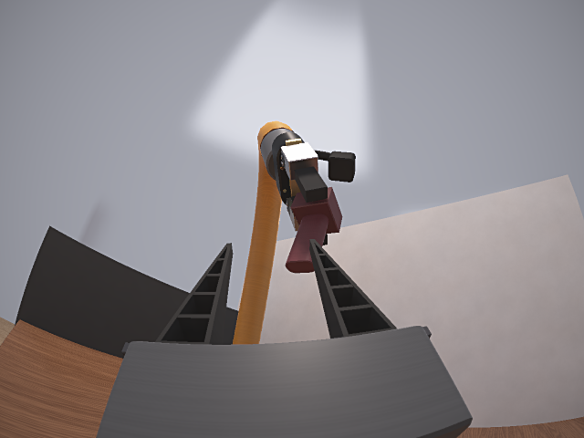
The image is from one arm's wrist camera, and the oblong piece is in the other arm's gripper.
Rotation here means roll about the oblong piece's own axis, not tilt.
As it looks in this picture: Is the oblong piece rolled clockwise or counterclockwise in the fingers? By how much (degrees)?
Counterclockwise, 17°
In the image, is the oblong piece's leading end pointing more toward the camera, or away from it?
Toward
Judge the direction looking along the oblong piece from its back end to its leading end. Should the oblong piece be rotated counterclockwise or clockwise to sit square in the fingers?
Counterclockwise
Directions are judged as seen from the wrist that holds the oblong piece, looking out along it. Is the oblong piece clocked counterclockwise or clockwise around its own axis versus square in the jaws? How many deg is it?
Clockwise, 17°
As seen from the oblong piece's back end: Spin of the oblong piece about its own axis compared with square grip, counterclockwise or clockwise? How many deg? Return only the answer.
Clockwise, 17°
